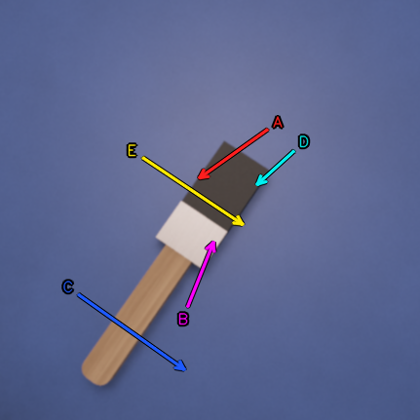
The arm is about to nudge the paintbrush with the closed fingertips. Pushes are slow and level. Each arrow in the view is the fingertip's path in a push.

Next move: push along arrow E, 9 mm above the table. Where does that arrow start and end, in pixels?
From [143, 157] to [242, 224]

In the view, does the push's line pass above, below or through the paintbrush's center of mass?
Above it

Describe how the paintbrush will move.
It slides, and turns clockwise by about 25° (seen from above).
